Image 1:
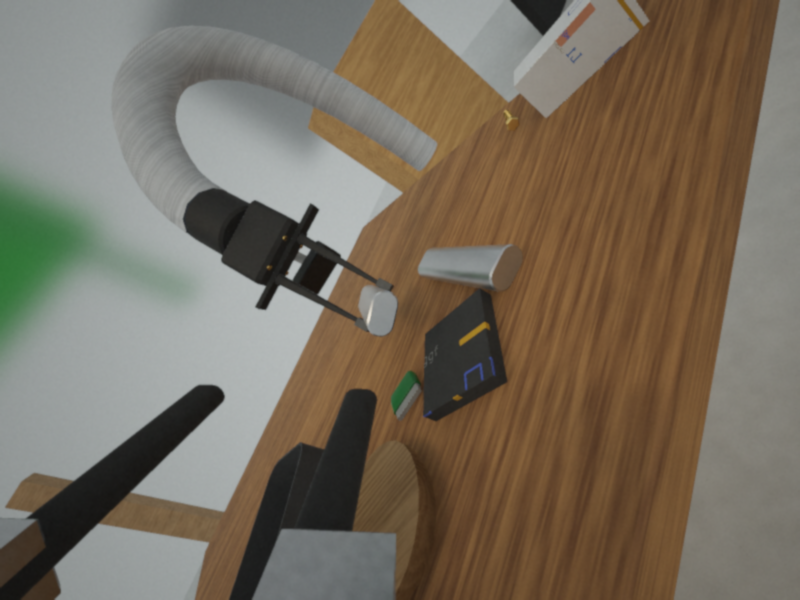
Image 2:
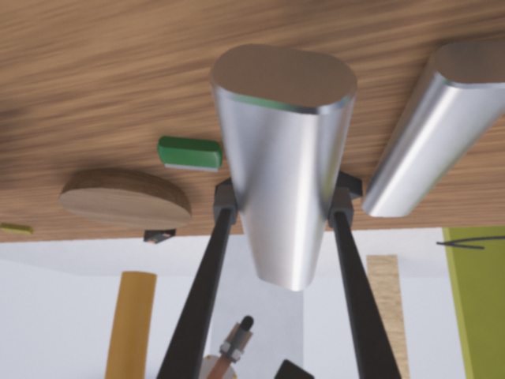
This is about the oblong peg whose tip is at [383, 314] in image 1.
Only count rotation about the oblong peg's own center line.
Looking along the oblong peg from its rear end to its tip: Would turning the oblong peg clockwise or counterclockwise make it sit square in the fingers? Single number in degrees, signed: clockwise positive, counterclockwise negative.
-15
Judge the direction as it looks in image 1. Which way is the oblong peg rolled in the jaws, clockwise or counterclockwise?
counterclockwise
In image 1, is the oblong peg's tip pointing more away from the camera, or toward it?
toward
